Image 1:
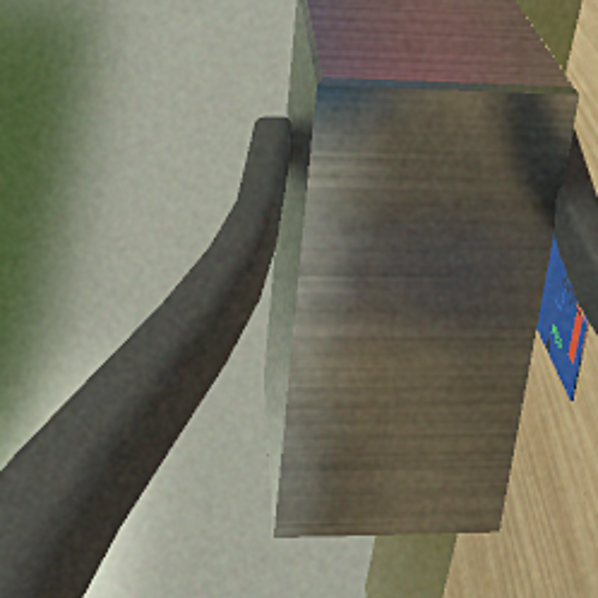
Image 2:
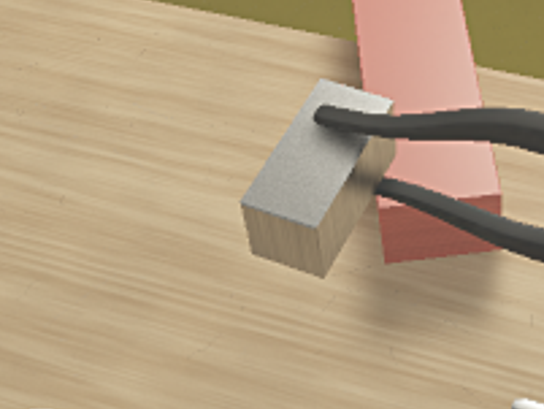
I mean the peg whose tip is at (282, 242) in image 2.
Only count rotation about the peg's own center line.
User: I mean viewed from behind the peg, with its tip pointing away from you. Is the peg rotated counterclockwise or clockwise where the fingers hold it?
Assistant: Counterclockwise
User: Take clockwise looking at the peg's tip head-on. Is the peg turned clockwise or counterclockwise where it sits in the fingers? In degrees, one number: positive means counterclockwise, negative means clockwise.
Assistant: -8
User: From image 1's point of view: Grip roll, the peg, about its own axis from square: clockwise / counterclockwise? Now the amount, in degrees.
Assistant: 8° counterclockwise
